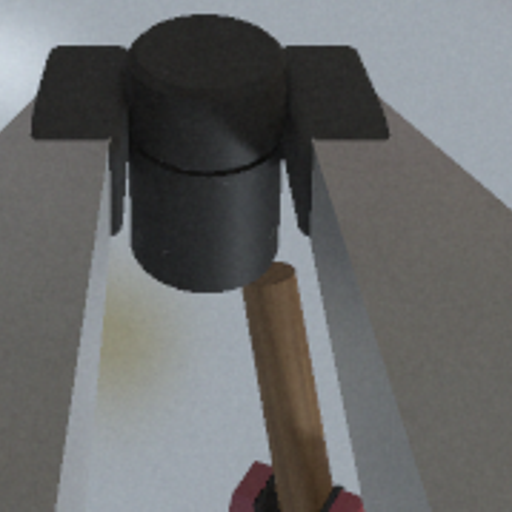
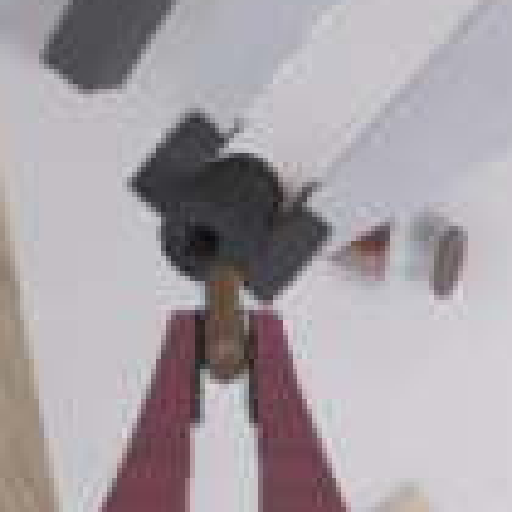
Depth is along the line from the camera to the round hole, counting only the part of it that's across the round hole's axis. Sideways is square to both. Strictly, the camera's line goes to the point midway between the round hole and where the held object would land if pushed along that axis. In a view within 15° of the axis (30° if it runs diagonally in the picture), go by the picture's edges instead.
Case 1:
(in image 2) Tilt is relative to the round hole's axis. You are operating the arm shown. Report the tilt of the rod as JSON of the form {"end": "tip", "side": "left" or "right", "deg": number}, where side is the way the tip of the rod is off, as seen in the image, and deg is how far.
{"end": "tip", "side": "left", "deg": 11}
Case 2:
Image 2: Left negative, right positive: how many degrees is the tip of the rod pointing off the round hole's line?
-11°
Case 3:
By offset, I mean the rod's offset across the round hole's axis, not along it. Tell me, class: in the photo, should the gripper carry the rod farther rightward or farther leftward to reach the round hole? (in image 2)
It should carry it farther leftward.
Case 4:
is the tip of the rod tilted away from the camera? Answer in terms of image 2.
yes
